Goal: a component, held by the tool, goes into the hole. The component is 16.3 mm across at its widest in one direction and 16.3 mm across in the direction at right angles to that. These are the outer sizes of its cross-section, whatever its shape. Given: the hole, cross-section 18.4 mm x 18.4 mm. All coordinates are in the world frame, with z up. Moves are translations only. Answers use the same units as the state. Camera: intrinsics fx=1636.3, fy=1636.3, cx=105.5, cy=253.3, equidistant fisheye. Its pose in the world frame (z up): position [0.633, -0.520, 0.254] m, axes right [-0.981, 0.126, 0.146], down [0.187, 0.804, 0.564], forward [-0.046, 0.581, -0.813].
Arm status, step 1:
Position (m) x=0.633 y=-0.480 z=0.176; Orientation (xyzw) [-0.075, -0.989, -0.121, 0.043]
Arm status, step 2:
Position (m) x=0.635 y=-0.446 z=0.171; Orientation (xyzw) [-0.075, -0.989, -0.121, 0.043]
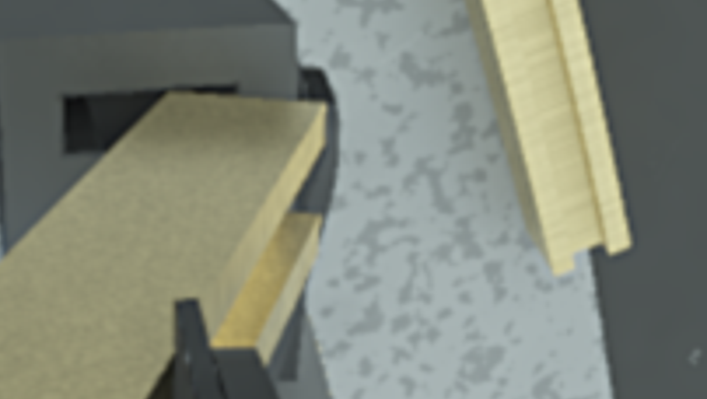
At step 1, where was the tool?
x=0.633 y=-0.480 z=0.176
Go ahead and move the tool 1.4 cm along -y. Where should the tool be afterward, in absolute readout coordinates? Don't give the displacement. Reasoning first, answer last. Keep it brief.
Now at x=0.635 y=-0.446 z=0.171
Move by x=0.000 y=-0.014 z=0.000
x: 0.635 + 0.000 = 0.635
y: -0.446 - 0.014 = -0.460
z: 0.171 + 0.000 = 0.171
=> x=0.635 y=-0.460 z=0.171
